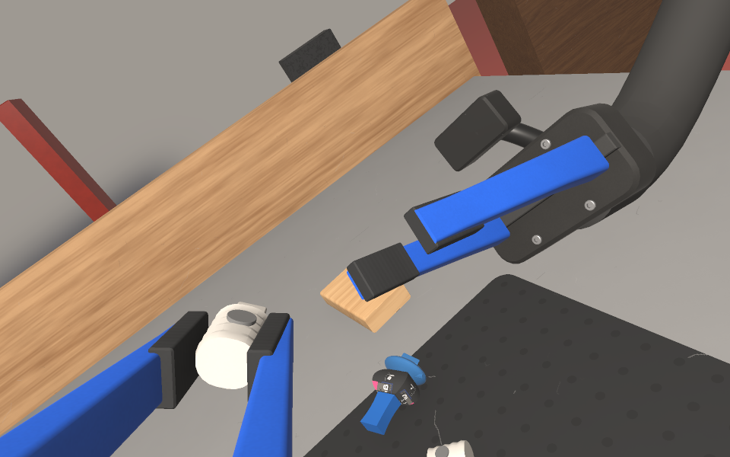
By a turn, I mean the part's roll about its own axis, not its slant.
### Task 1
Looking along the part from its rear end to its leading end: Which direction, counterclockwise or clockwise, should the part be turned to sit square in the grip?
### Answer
counterclockwise
